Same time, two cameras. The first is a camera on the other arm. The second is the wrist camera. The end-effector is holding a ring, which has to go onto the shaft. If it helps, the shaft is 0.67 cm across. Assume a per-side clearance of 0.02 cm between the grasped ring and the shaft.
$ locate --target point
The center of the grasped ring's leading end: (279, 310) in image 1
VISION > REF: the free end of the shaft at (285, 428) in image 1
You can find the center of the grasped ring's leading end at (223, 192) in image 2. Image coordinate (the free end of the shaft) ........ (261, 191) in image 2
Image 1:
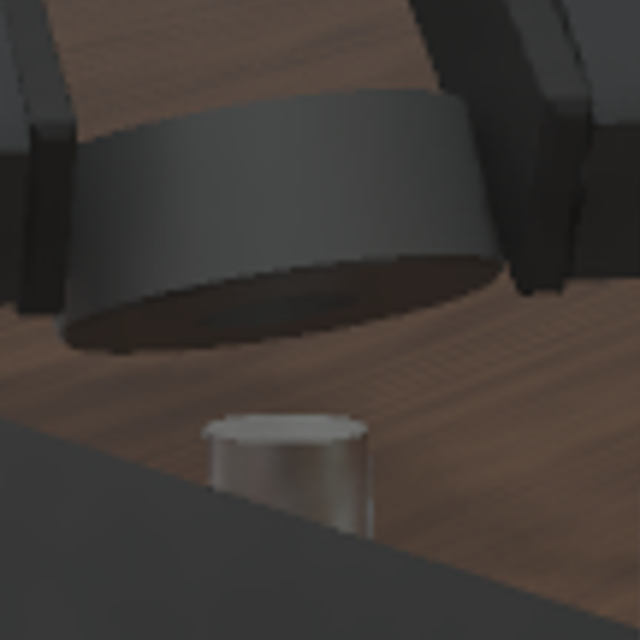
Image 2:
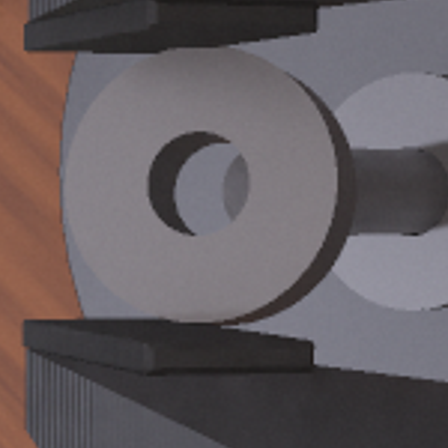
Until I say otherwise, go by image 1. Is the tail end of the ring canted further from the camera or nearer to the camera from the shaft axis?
further

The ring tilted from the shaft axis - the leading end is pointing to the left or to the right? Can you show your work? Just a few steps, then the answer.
Leading end at (279, 310)
10 mm back along its center line: (229, 87)
If it were straight, that would be at (264, 81)
The difference has a component of 35.5 px to the left
At about 23.75 px/mm, that's 35.5 / 23.75 = 1.5 mm
Its tail end leans asin(1.5 / 10) = 9° that way, so its leading end points to the right
So: right
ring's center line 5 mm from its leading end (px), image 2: (206, 186)
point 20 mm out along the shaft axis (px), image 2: (103, 191)
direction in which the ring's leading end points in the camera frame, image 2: [0.36, 0.05, 0.93]
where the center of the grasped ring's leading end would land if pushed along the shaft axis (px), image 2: (261, 192)
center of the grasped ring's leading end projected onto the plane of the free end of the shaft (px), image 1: (287, 428)

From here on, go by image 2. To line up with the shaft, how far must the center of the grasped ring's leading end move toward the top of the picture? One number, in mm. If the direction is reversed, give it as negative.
+0.1
